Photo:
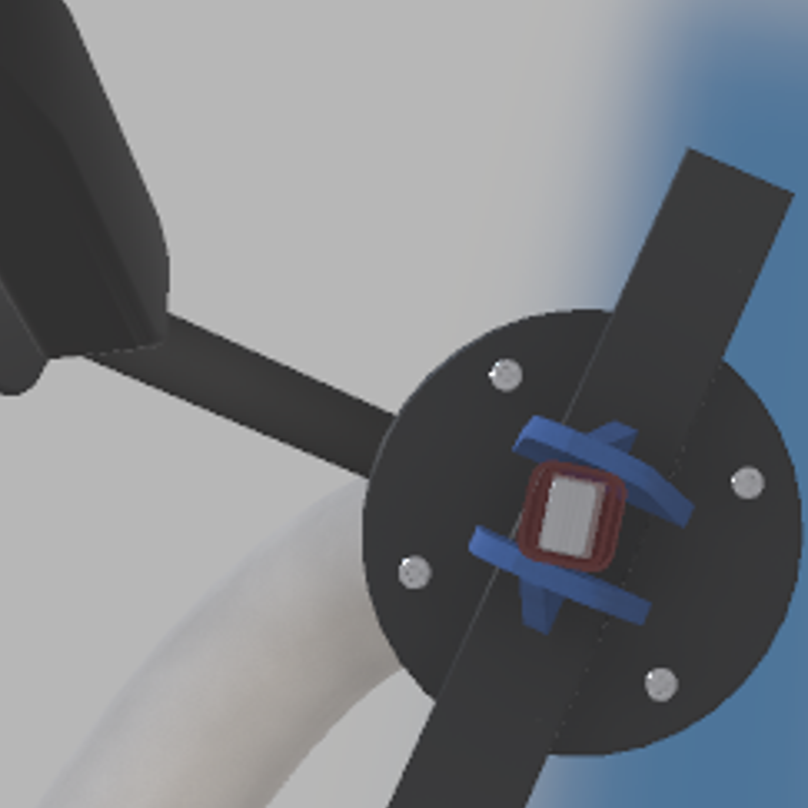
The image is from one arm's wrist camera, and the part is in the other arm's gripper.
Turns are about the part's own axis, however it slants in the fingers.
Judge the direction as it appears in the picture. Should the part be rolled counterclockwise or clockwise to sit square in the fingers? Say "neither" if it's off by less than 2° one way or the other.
Clockwise

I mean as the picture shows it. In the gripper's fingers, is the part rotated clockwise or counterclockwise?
Counterclockwise

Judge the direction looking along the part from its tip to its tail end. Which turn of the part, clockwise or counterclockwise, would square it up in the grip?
Clockwise

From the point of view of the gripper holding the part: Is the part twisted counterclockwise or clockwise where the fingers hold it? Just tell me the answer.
Clockwise
